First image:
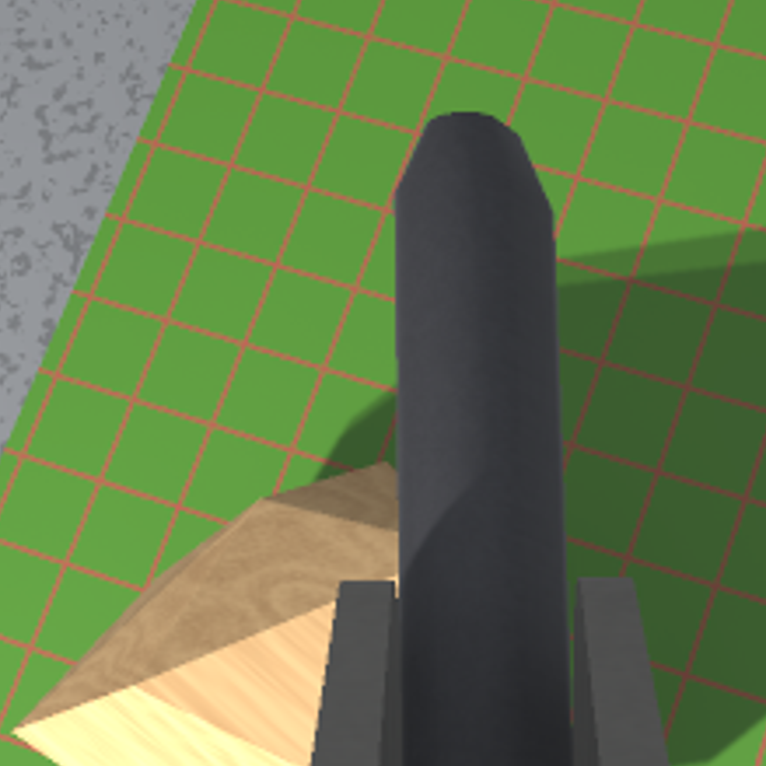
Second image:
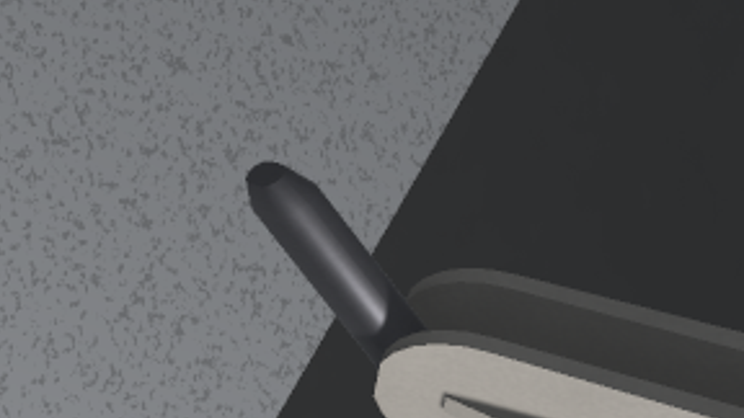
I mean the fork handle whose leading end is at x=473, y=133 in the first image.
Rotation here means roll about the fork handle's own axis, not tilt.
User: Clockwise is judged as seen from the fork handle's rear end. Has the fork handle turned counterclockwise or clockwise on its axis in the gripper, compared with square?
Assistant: Counterclockwise
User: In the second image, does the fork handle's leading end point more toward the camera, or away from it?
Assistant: Toward
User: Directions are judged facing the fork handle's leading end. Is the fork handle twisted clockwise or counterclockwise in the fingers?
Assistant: Clockwise
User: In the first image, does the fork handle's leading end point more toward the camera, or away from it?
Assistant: Away
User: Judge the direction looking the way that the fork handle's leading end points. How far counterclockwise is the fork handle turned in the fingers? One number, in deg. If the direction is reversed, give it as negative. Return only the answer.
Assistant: 27
